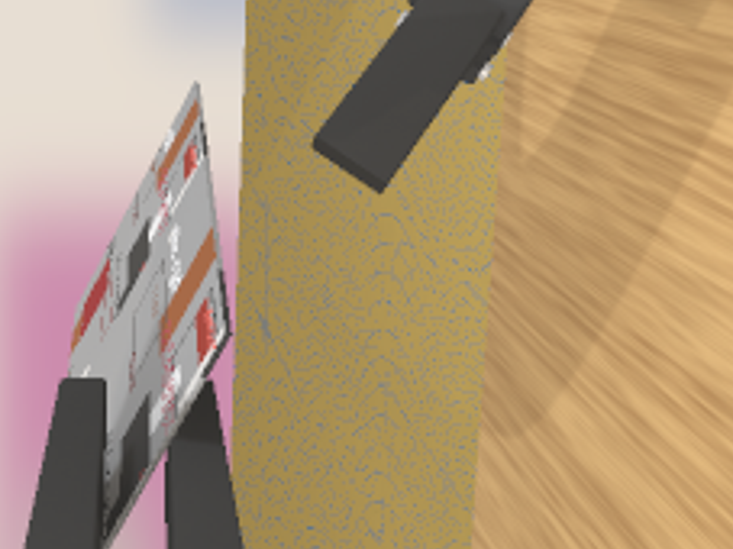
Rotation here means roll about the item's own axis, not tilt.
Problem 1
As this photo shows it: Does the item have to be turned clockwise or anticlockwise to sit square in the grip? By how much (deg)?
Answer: 25° anticlockwise
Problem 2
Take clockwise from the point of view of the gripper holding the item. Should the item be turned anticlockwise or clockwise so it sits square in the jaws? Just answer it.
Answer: Anticlockwise
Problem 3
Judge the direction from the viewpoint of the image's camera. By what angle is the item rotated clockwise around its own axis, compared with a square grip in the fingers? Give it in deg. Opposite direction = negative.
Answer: 25
